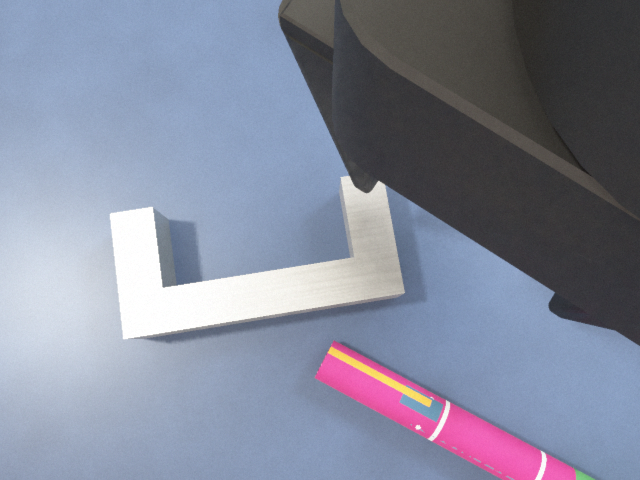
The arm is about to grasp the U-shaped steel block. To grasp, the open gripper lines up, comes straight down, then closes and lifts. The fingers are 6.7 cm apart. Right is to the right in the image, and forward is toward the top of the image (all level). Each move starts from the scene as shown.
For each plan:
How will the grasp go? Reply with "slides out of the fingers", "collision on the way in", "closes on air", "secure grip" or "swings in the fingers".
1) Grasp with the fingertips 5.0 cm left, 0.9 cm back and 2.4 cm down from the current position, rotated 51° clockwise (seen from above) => closes on air
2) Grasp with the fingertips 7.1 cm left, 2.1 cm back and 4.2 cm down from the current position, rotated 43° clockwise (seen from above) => secure grip
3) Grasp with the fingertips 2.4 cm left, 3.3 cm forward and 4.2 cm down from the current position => slides out of the fingers
